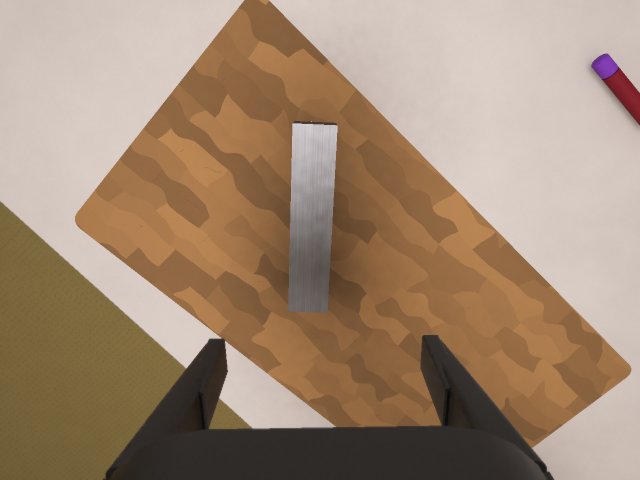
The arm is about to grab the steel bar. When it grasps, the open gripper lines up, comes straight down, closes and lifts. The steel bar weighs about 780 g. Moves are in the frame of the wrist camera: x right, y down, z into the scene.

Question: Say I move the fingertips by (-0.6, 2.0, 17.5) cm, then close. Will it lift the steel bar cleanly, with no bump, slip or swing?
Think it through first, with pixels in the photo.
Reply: Open fingertips: (268, 319) and (357, 318)
Their height above the table: 1.9 cm
Way in: clear.
Between the pads: nothing. They close 0.4 cm to the side of it.
Answer: No
